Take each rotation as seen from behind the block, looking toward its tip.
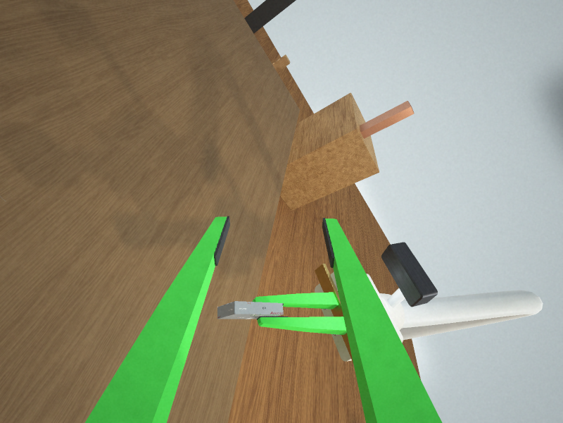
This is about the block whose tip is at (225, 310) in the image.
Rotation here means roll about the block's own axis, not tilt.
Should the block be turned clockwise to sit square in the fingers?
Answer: yes
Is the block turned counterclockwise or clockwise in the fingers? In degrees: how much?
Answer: counterclockwise, 18°
